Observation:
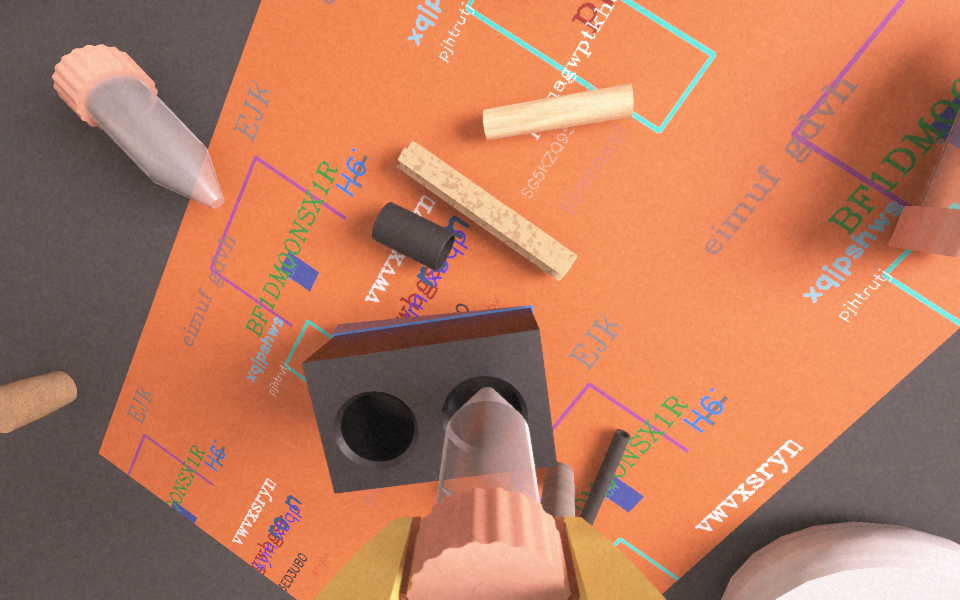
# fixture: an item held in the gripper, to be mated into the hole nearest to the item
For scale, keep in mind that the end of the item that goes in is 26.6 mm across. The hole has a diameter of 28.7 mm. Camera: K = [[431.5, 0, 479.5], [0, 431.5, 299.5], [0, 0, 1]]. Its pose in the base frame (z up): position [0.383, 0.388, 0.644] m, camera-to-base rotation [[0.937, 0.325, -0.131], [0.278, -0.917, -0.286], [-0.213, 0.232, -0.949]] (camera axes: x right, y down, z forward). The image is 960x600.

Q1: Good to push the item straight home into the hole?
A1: No. Tilt the item's back end 8 degrees towards the camera, pivoting on its leading end. Move the item 0.8 mm left and 10.0 mm away from the camera. Then guide it straight in.
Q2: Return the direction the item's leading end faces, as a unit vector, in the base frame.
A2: [-0.23, 0.05, -0.97]
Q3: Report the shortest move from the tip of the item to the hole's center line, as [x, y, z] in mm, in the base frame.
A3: [2.1, -9.8, 0.5]
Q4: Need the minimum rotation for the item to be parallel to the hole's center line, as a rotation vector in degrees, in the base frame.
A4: [-8, -3, 2]
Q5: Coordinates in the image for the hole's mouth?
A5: [484, 416]
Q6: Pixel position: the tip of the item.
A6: [487, 394]
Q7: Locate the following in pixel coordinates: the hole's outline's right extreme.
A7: [522, 417]
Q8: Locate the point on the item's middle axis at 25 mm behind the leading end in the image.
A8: [487, 439]
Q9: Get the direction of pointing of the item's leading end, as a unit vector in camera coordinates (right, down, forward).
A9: [0.01, -0.35, 0.94]
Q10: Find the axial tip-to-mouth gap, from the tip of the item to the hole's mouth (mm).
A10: 2.6
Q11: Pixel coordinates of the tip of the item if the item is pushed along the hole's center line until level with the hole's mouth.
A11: [487, 391]
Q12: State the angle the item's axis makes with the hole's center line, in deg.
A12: 8
